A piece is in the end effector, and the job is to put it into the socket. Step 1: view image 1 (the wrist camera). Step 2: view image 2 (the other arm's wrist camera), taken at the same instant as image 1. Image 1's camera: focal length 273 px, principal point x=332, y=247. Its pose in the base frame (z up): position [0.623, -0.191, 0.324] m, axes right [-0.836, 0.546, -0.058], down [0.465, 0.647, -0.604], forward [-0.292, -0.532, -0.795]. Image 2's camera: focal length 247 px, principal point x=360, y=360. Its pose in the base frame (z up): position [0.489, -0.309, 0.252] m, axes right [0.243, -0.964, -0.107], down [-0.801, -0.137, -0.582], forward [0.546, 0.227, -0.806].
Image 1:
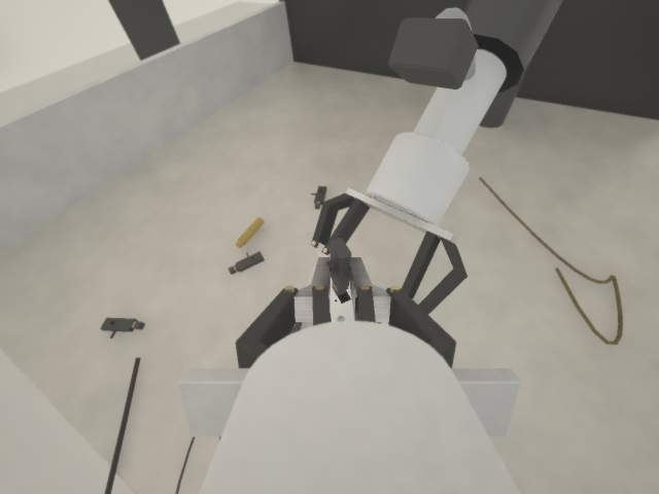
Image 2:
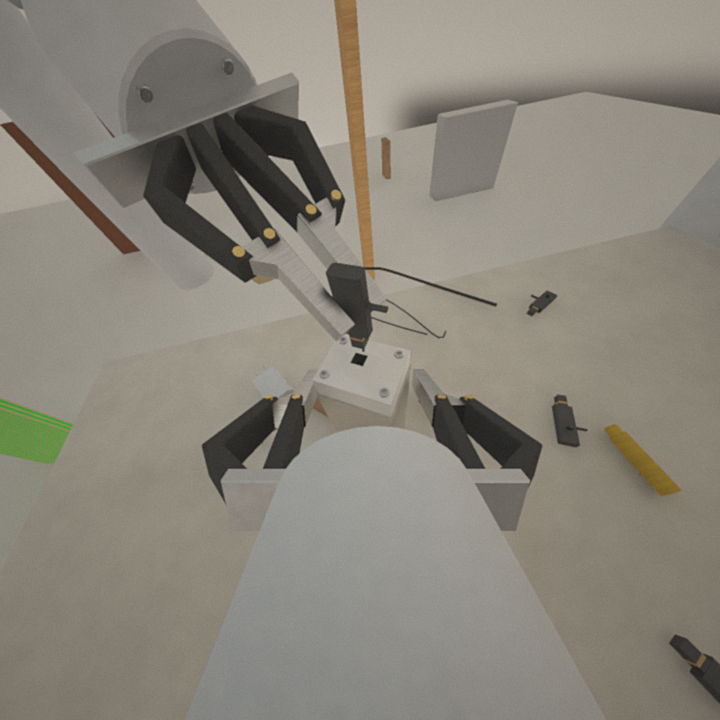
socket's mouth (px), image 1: x=344, y=297
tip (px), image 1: x=339, y=290
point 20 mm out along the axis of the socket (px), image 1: x=343, y=284
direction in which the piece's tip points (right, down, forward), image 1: [0.00, 0.63, 0.78]
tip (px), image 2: x=360, y=343
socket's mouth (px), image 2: x=359, y=359
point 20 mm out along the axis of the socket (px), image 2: x=355, y=337
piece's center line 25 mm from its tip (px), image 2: x=354, y=313
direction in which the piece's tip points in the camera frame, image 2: [0.13, 0.53, 0.84]
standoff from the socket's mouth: 12 mm
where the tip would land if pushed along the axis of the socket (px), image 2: x=362, y=355
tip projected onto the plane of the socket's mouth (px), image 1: x=339, y=297
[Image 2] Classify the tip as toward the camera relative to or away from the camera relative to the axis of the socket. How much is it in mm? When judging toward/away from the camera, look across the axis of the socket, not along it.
2 mm away
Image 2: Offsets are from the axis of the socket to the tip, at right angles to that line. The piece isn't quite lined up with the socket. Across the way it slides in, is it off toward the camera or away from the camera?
away
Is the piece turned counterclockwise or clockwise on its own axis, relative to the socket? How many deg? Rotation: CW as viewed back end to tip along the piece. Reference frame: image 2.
0°
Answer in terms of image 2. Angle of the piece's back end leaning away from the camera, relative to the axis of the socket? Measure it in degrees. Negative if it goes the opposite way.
-3
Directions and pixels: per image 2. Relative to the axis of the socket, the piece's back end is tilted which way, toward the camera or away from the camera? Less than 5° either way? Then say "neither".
neither
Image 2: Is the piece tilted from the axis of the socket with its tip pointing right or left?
right
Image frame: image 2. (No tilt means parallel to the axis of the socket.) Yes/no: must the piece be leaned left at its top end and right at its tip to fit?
no
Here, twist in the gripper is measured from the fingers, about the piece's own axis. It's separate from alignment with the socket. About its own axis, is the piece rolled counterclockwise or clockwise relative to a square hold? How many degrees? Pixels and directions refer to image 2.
25° counterclockwise
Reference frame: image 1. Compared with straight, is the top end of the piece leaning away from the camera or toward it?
Away
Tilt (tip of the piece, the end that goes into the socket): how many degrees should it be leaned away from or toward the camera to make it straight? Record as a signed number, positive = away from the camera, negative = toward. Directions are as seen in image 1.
2°
